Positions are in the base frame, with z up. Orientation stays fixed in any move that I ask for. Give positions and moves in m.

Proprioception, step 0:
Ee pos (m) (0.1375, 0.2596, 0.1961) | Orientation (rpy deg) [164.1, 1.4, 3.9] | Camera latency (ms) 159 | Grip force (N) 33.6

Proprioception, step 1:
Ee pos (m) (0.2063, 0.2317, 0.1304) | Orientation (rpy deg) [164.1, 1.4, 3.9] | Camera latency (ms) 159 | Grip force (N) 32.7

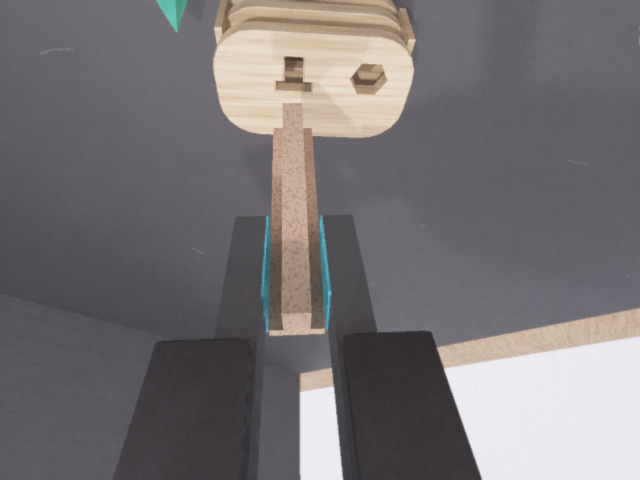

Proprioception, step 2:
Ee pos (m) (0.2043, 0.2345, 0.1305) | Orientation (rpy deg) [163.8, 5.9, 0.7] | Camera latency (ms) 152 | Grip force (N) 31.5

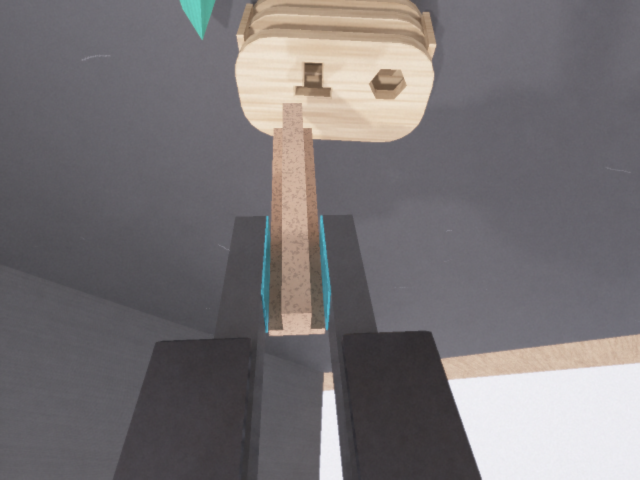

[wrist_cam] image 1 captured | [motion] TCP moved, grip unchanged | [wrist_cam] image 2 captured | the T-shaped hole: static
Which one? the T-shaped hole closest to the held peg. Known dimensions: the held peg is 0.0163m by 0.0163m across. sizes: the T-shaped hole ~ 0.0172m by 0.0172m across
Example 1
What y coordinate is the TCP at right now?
0.2345

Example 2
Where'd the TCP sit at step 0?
(0.1375, 0.2596, 0.1961)

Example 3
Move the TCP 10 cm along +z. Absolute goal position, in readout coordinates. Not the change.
(0.2043, 0.2345, 0.2305)
